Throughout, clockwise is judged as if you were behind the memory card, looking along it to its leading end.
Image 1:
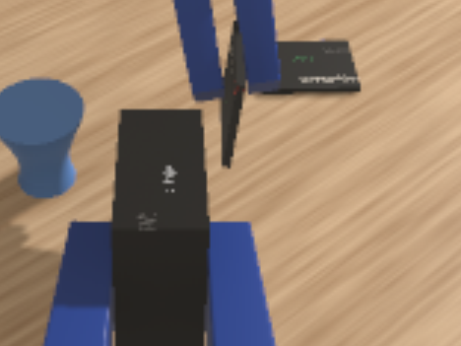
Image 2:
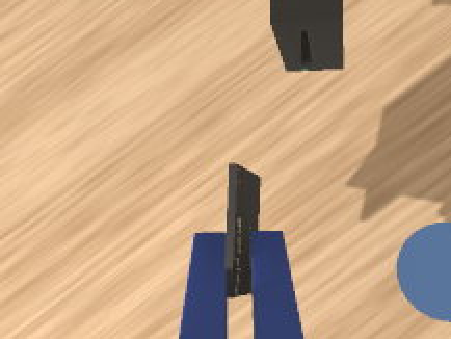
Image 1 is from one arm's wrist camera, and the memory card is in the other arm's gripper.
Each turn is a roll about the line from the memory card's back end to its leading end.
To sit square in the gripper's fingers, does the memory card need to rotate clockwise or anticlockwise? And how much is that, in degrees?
Clockwise, 16°
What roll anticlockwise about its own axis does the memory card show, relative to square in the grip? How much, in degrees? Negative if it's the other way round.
16
